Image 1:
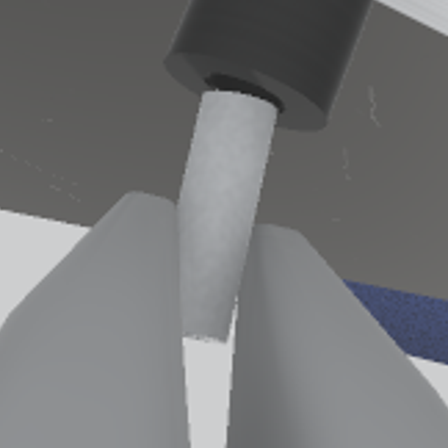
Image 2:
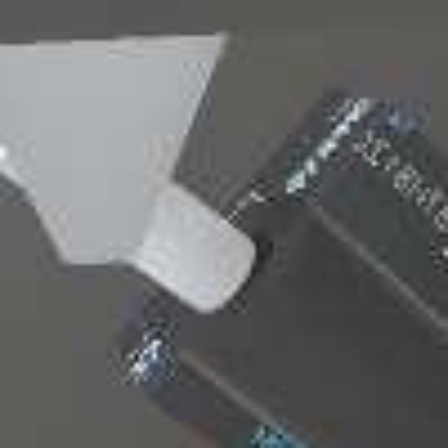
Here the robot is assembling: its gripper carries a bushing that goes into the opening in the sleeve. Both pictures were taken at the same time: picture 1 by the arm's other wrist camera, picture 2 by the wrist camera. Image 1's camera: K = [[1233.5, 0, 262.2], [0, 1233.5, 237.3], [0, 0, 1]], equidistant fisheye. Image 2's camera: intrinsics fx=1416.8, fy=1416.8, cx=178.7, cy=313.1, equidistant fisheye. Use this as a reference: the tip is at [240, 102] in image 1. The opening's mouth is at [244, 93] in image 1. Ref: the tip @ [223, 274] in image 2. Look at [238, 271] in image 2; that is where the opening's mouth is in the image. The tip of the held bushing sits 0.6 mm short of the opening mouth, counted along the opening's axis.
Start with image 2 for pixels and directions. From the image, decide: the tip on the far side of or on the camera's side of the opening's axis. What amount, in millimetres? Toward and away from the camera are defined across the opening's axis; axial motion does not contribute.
far side, 0.3 mm
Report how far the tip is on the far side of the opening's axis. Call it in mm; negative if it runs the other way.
0.3
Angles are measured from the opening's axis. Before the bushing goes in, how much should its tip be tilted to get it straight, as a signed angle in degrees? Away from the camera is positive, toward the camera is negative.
-8°
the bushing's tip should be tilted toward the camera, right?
yes
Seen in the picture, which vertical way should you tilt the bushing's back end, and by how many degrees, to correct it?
Up, 4°
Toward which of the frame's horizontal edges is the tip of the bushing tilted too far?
Toward the top edge
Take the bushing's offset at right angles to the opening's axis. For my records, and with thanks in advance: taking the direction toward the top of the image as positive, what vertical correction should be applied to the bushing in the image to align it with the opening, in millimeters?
+0.8 mm
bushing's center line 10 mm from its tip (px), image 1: [214, 220]
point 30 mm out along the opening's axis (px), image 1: [108, 438]
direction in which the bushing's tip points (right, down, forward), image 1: [0.21, -0.97, 0.14]
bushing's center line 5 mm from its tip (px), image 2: [172, 237]
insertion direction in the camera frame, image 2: [0.73, 0.60, 0.33]
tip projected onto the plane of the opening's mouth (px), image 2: [229, 279]
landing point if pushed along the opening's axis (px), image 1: [242, 95]
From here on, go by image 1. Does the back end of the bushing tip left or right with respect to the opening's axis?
right
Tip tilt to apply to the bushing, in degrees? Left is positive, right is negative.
-9°
